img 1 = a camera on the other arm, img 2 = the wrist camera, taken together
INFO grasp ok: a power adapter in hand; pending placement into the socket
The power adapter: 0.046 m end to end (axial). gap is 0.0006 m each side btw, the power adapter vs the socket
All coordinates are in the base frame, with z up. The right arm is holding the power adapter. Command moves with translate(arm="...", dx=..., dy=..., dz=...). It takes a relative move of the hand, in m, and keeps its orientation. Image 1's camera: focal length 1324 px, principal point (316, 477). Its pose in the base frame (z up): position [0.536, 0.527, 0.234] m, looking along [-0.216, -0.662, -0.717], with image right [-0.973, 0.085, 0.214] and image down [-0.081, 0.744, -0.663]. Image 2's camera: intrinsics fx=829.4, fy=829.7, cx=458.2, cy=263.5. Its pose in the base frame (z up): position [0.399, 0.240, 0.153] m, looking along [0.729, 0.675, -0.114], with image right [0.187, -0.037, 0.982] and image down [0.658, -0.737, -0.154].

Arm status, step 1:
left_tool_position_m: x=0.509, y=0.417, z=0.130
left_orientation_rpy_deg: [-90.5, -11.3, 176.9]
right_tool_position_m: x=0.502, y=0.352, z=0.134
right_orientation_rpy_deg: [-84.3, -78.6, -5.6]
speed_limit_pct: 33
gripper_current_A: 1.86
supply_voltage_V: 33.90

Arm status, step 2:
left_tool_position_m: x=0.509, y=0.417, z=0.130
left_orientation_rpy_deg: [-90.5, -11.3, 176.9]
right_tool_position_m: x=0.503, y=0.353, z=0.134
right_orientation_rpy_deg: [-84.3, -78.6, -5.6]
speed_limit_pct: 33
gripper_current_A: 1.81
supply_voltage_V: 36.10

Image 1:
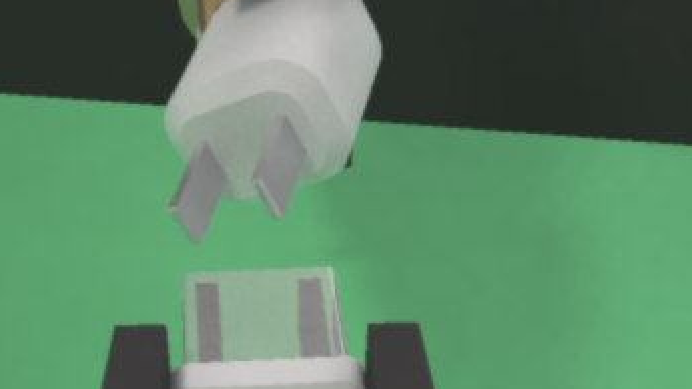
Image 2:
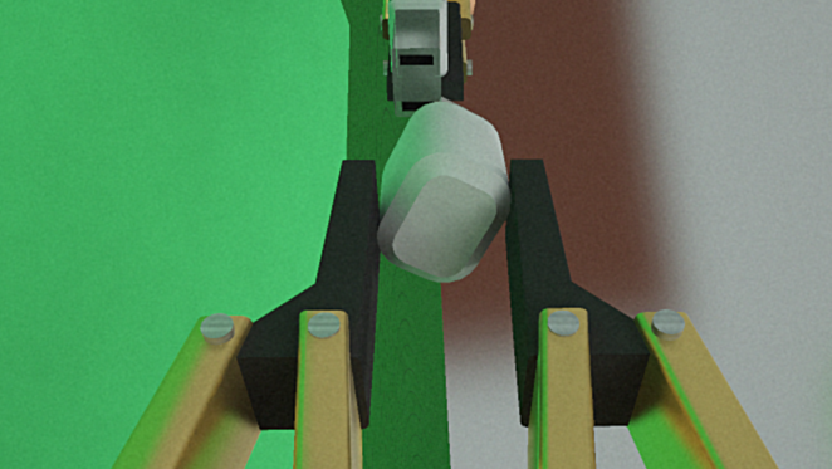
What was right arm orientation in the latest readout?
[-84.3, -78.6, -5.6]

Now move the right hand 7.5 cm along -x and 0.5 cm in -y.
translate(arm="right", dx=-0.075, dy=-0.005, dz=0.000)
